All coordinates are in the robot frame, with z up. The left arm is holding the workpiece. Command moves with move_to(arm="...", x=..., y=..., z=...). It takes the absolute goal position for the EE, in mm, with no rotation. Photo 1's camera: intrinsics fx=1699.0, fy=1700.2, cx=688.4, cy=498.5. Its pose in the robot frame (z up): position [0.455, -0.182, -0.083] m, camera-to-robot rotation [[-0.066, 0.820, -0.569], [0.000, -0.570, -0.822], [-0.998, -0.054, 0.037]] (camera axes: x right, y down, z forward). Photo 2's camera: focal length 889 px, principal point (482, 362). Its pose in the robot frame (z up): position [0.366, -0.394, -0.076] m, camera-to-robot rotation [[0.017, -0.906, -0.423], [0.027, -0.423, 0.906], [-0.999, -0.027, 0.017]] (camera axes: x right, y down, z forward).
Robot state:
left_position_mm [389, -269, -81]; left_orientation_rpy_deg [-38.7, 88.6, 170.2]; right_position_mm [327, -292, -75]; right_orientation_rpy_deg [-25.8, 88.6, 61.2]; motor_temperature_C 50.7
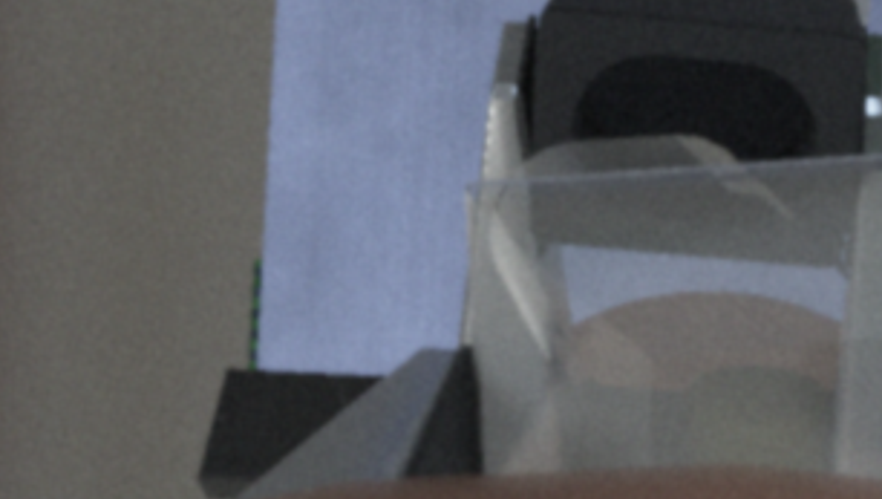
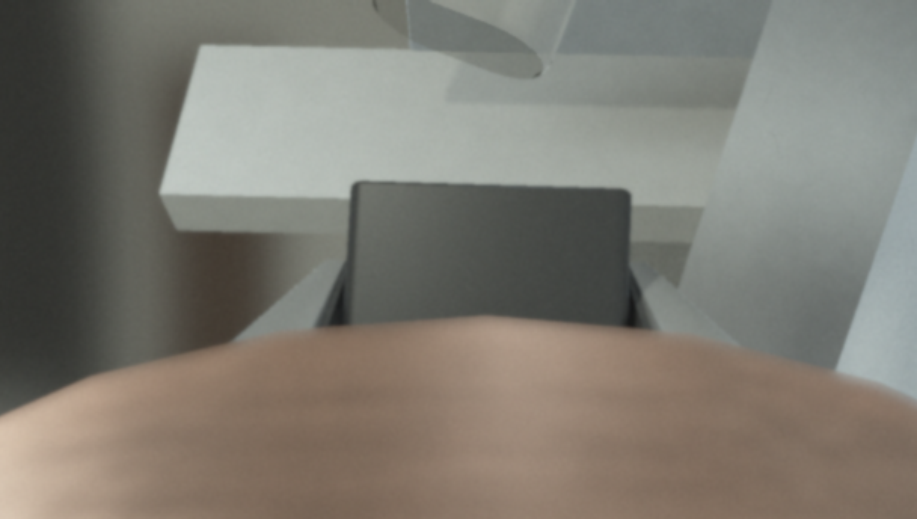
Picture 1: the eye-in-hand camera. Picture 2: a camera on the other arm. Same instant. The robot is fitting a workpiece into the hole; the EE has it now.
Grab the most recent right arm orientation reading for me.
[-25.8, 88.6, 61.2]
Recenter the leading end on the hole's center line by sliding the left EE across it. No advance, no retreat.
move_to(arm="left", x=388, y=-267, z=-86)
